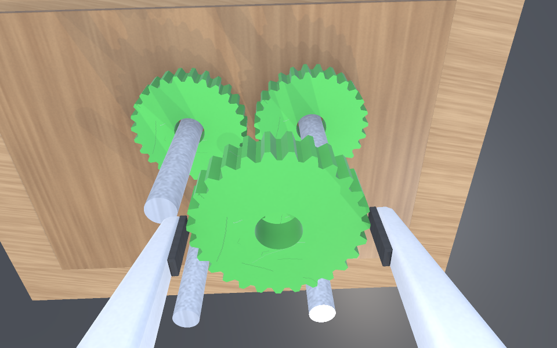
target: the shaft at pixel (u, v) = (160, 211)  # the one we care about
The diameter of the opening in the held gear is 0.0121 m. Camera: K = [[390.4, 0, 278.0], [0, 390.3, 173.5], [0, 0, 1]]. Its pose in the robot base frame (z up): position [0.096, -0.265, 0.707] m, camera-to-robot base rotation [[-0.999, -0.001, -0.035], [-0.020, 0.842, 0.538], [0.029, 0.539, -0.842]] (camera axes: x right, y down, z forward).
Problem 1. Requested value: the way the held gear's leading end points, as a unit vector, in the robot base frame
[0.00, 0.00, -1.00]

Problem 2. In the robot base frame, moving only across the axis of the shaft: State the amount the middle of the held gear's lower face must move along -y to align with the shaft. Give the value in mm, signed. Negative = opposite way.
-6.1

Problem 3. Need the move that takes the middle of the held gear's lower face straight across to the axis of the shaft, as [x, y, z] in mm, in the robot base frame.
[33.9, 6.1, 0.0]

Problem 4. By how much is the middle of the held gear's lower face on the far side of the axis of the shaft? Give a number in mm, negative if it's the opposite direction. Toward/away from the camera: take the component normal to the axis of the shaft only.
-12.5

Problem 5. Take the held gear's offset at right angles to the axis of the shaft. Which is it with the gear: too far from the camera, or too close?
Too close to the camera, 12.5 mm.

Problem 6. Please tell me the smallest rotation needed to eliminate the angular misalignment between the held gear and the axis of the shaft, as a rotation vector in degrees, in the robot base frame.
[0, 0, 0]

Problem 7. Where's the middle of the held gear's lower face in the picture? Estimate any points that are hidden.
(277, 206)

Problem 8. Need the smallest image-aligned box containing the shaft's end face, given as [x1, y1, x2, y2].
[143, 197, 177, 223]

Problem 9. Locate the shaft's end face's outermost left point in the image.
(143, 208)

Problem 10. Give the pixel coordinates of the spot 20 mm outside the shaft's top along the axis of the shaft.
(142, 260)

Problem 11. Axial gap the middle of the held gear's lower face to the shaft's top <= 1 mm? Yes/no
no

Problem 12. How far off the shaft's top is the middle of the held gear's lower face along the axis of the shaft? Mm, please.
6.0 mm

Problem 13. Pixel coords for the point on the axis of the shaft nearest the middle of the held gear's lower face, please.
(155, 224)

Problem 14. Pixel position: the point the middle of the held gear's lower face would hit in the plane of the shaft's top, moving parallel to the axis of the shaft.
(277, 194)

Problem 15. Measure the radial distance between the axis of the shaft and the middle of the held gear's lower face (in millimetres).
34.5 mm
